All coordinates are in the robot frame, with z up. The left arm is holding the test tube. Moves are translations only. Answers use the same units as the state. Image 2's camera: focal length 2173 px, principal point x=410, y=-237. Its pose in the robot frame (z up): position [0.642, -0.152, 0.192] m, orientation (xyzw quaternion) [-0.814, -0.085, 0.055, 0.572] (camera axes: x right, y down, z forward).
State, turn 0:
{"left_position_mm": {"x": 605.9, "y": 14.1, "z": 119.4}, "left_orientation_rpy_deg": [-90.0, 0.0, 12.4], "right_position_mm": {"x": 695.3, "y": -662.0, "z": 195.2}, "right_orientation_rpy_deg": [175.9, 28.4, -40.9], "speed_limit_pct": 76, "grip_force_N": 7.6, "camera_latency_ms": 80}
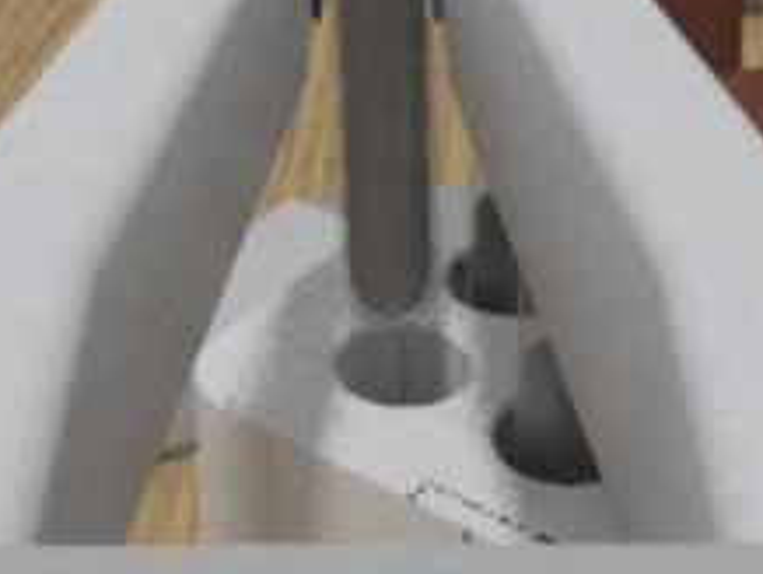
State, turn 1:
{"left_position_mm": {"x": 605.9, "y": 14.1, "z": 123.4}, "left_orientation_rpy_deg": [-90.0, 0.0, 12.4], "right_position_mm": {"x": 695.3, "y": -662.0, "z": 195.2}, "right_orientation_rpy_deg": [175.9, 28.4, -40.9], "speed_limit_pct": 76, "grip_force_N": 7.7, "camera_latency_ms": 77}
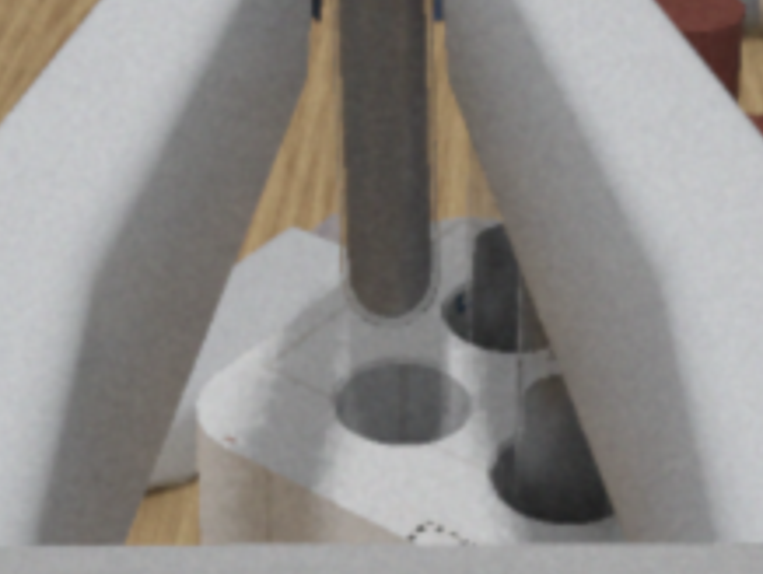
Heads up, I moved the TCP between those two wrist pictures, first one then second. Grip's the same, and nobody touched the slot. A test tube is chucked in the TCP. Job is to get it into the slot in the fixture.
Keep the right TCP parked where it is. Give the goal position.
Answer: {"x": 695.3, "y": -662.0, "z": 195.2}
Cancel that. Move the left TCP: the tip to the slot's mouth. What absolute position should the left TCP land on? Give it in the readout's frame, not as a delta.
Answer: {"x": 606.2, "y": 18.2, "z": 112.0}
